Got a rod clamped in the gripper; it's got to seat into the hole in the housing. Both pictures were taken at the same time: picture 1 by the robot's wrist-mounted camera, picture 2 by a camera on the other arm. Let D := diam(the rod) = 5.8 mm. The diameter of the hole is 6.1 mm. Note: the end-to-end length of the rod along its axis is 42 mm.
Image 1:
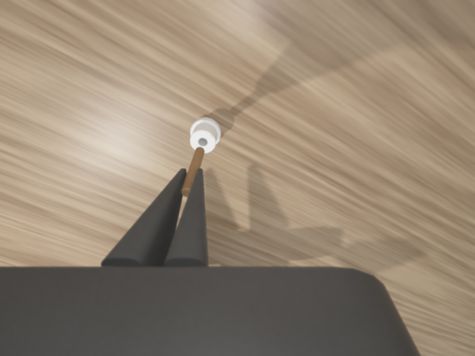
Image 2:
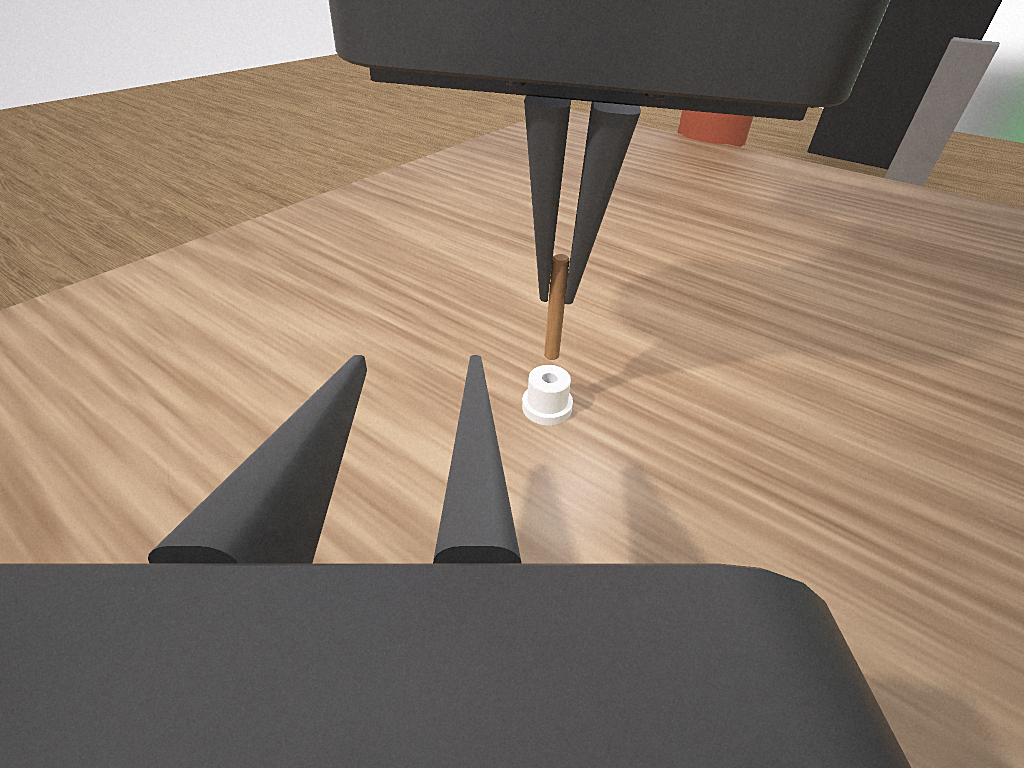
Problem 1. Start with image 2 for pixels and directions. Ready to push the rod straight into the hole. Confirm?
Yes. It's lined up and straight, so slide it straight in.
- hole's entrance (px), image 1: [202, 142]
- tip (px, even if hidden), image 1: [200, 150]
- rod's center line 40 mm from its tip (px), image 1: [187, 190]
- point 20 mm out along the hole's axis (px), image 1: [197, 158]
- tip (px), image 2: [551, 356]
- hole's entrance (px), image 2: [549, 377]
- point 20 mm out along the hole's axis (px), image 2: [553, 337]
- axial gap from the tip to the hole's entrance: 10.8 mm
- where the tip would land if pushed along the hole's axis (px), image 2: [549, 377]
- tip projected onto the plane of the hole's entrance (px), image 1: [202, 142]
